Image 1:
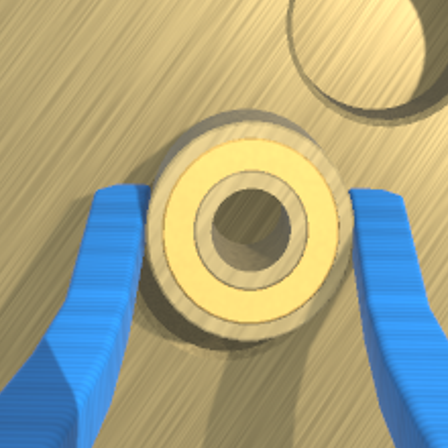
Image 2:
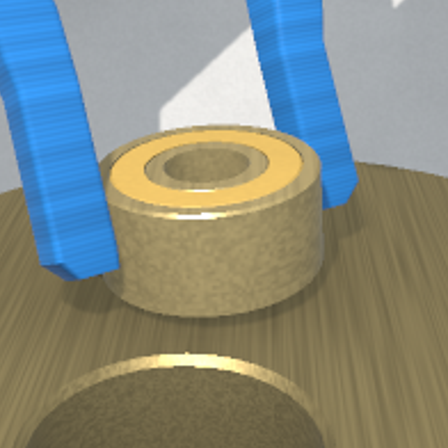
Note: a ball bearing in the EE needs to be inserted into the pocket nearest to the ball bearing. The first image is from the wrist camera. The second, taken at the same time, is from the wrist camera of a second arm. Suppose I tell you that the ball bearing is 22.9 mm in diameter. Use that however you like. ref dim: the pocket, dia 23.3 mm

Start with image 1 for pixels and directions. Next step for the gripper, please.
Tilt the ball bearing's tail end 4° left, pivoting on its leading end. Move the ball bearing 2 mm left and 6 mm down in the image. Then guide it straight in.
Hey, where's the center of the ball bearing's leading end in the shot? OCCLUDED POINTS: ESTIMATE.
(245, 206)
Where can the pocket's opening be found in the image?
(226, 252)
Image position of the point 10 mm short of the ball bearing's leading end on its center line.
(250, 228)
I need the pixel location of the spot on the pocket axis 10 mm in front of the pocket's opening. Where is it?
(223, 279)
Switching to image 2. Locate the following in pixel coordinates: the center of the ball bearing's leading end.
(212, 256)
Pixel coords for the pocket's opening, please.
(201, 247)
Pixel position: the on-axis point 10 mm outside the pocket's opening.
(201, 163)
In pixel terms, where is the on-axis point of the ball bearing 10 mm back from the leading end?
(206, 168)
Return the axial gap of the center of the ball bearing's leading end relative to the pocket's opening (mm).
2 mm
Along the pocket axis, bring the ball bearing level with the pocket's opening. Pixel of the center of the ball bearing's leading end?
(213, 273)
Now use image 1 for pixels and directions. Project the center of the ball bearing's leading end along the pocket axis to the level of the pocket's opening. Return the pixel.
(245, 202)
